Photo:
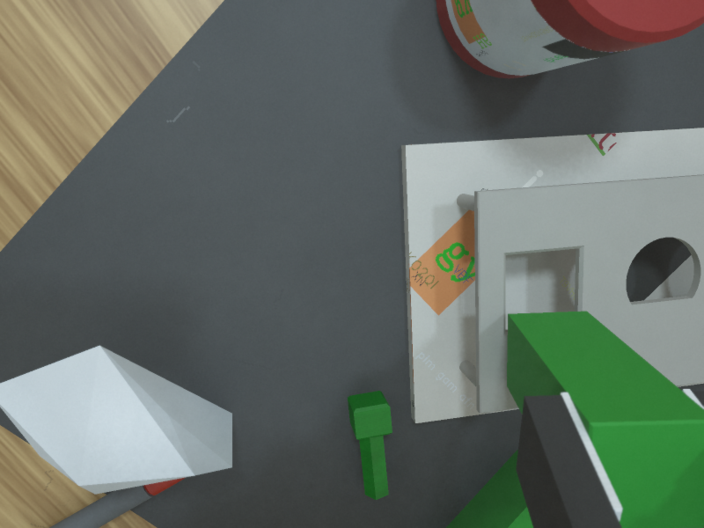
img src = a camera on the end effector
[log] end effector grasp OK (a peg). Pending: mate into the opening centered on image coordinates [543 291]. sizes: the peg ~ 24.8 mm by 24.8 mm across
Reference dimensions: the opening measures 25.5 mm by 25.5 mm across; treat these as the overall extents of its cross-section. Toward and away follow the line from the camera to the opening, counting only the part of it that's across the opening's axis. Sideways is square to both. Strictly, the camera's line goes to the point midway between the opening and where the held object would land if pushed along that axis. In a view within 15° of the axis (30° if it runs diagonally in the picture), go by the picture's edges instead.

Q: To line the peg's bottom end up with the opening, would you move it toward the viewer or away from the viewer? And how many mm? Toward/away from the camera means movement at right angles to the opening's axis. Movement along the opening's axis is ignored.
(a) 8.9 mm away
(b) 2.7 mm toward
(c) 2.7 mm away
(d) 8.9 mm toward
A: d
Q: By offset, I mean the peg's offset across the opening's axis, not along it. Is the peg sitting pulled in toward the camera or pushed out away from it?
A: Pushed out away from the camera, 8.9 mm.
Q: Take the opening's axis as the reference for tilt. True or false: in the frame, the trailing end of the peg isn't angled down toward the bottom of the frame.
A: False
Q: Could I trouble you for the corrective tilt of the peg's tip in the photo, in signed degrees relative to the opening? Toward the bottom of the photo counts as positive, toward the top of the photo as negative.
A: +7.5°
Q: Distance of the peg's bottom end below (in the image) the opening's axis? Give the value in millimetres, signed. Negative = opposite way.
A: 15.8
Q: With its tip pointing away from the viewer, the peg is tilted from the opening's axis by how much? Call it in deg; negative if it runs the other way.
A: 9.3
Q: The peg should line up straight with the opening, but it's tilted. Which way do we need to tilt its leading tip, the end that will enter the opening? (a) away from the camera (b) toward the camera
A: b
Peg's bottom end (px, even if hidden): [545, 348]
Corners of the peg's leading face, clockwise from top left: [509, 314], [584, 312], [581, 381], [508, 383]
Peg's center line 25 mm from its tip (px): [572, 381]
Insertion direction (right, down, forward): [-0.18, -0.20, 0.96]
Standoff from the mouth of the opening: 4.1 mm
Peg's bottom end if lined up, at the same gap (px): [550, 294]
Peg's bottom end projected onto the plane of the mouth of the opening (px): [539, 344]
